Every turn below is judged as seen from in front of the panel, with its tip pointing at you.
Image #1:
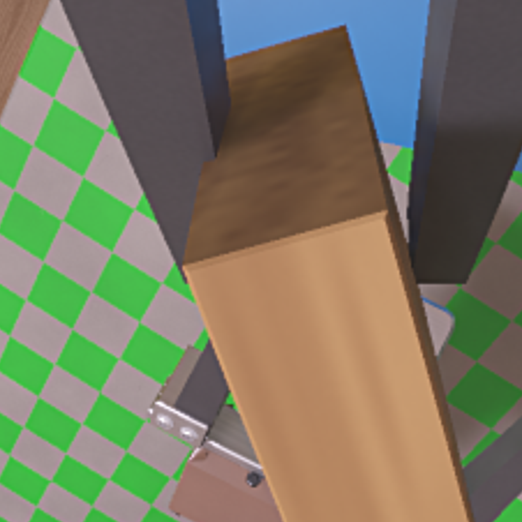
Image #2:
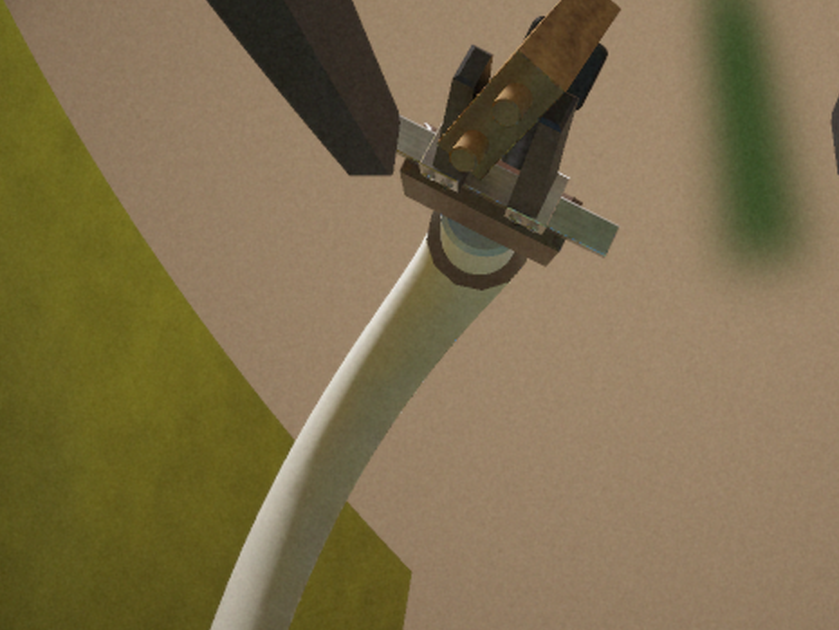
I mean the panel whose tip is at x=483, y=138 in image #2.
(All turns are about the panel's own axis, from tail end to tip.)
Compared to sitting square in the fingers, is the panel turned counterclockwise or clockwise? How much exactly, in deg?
16 degrees clockwise
